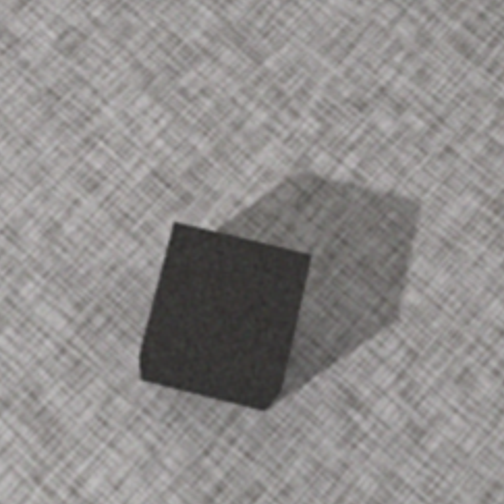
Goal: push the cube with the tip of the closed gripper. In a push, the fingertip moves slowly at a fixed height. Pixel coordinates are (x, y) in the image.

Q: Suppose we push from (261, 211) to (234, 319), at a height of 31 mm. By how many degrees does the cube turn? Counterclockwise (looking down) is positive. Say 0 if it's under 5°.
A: -19

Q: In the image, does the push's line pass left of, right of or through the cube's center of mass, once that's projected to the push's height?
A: Right of it

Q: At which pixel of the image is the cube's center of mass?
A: (221, 321)

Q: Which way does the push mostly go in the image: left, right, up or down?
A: down
